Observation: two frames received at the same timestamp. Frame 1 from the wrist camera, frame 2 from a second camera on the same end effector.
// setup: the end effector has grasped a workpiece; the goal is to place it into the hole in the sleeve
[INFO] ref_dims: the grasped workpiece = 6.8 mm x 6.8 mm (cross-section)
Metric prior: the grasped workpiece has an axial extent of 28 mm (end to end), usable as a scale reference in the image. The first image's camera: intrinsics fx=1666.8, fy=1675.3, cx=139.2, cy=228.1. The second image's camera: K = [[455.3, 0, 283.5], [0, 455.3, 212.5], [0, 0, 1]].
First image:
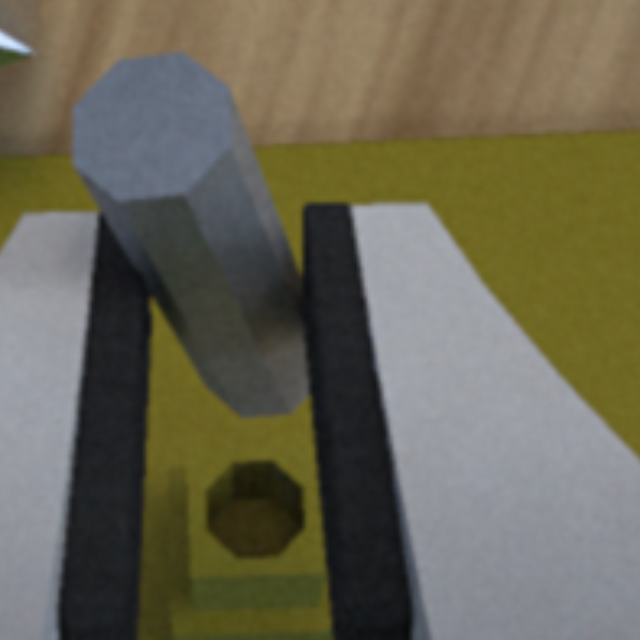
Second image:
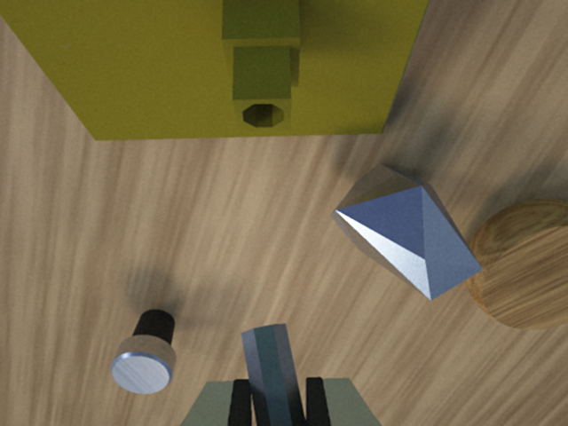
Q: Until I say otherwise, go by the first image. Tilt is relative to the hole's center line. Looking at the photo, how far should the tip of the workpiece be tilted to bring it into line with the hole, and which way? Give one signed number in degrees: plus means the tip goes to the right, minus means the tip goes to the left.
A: -10°
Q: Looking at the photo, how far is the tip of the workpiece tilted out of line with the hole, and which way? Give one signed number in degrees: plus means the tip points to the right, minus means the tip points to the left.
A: 10°
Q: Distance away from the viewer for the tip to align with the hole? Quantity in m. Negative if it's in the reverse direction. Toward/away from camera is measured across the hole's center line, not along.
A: 0.0025
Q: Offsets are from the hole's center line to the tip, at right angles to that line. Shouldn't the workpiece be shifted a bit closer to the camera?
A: No
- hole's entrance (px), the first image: [254, 508]
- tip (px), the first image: [264, 359]
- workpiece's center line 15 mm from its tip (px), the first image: [213, 253]
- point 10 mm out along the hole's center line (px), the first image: [255, 471]
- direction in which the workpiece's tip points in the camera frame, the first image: [0.24, 0.42, 0.88]
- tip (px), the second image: [263, 329]
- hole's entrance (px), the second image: [263, 116]
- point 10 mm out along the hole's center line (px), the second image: [263, 162]
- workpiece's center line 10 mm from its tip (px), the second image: [276, 398]
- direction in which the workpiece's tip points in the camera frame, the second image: [-0.20, -0.91, 0.36]
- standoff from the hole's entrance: 0.0401 m
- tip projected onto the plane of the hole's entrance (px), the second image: [261, 108]
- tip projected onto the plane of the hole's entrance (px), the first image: [258, 539]
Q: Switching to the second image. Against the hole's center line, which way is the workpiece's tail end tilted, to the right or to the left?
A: right
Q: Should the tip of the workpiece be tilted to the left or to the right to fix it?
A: The tip should be tilted to the right.
